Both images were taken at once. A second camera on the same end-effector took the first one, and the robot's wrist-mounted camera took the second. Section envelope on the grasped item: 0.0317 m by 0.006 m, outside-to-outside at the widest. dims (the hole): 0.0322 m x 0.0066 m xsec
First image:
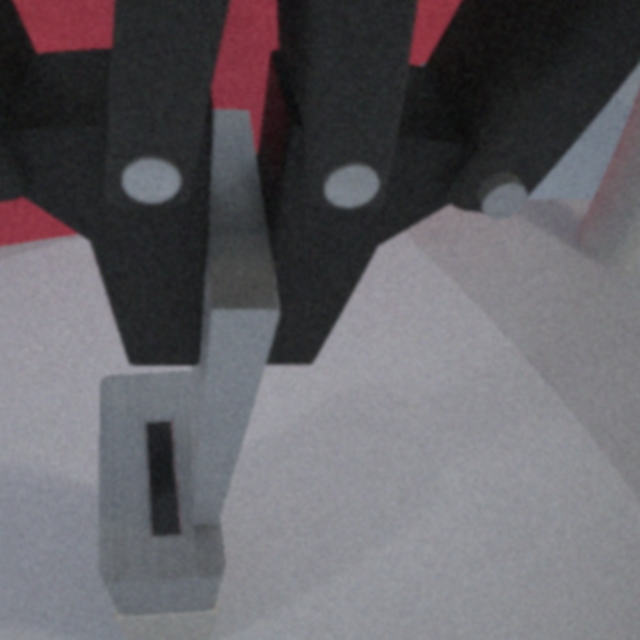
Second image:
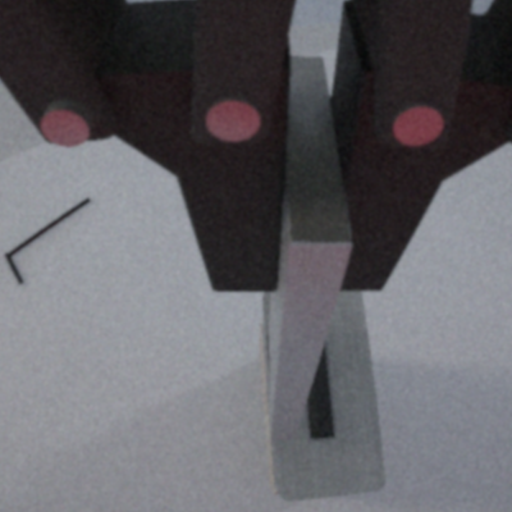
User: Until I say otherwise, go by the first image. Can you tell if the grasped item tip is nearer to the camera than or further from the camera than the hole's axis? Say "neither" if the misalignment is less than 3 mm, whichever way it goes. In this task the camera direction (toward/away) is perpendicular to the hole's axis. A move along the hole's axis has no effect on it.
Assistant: neither
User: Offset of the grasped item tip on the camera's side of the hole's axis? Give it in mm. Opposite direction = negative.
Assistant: -1
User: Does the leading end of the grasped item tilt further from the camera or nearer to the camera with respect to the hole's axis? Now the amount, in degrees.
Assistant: 10° further
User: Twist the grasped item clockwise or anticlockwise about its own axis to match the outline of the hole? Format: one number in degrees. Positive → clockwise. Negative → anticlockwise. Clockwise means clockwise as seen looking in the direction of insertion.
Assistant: -4
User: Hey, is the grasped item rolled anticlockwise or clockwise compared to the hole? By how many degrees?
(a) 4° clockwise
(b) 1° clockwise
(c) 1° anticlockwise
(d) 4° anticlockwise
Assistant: a
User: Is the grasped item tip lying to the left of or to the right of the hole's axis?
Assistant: Right
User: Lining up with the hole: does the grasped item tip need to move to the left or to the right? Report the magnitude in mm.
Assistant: 10 mm left
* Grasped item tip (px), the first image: (203, 461)
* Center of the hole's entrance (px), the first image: (162, 473)
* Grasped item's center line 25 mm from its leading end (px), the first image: (208, 420)
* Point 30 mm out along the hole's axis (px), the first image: (158, 404)
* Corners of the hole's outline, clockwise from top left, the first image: (146, 420), (171, 419), (180, 532), (152, 534)
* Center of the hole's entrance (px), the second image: (317, 379)
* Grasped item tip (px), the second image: (281, 381)
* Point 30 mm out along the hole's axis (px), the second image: (333, 357)
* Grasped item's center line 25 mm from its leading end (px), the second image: (286, 343)
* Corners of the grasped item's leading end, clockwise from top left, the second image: (269, 326), (291, 326), (294, 439), (270, 439)
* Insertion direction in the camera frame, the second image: [0.00, 0.37, 0.93]
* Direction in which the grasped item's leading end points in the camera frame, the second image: [0.00, 0.52, 0.85]
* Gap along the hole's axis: 5 mm
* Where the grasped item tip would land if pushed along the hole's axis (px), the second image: (280, 383)
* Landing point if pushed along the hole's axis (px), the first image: (202, 470)
